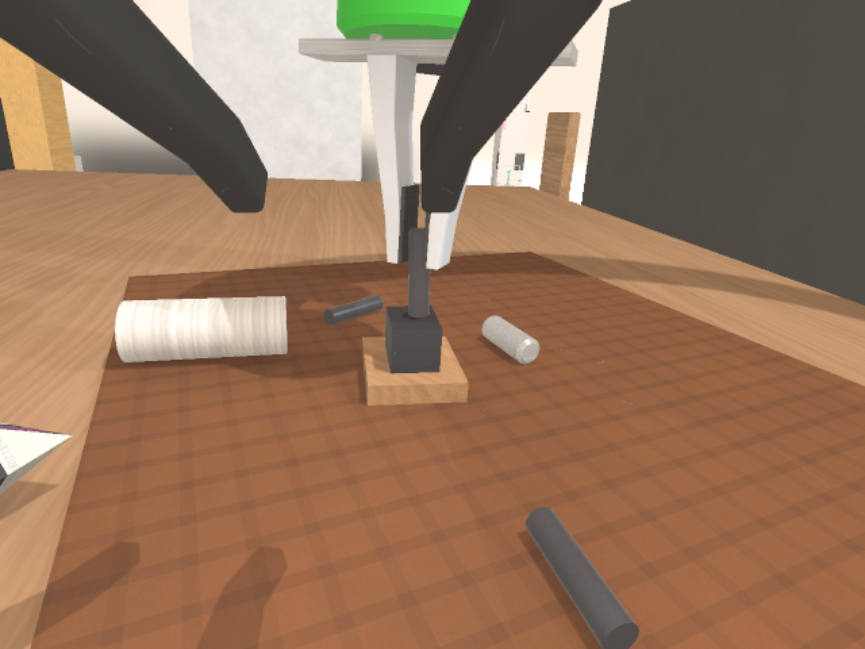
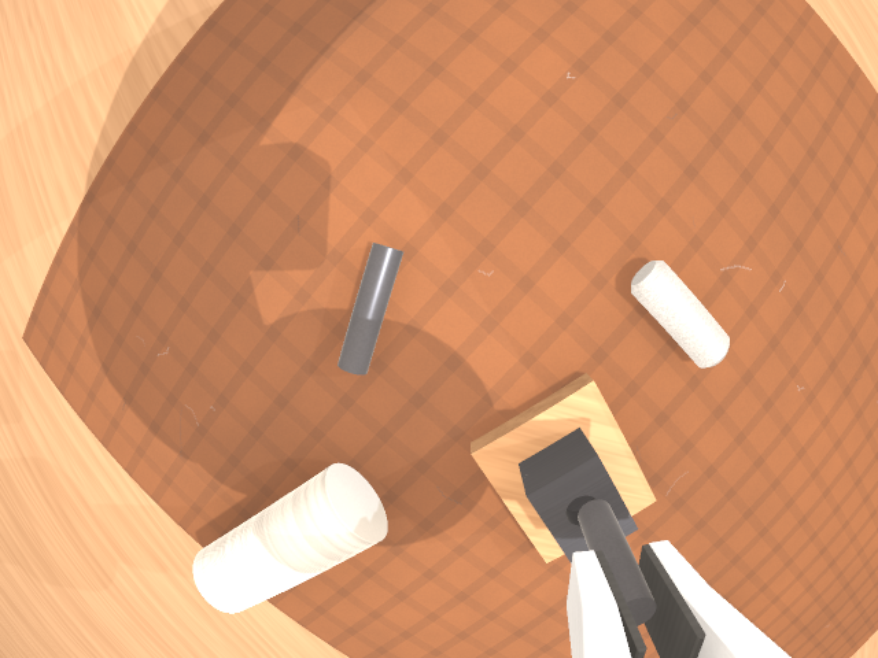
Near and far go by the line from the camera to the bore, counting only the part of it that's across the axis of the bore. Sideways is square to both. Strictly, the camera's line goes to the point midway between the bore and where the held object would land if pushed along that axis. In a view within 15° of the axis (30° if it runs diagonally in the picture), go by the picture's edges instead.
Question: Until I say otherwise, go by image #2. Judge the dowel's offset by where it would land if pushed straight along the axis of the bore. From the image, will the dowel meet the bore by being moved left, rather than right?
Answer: Yes

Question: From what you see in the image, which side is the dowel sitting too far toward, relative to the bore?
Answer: The right

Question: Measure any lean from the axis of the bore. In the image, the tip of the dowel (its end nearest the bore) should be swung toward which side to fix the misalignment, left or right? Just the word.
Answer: left

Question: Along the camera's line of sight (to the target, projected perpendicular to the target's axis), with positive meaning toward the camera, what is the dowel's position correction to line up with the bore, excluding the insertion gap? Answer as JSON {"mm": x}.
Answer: {"mm": 1.5}

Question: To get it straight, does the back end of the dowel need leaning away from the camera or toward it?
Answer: Toward the camera

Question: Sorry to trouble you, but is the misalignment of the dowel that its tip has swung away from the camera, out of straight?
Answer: No
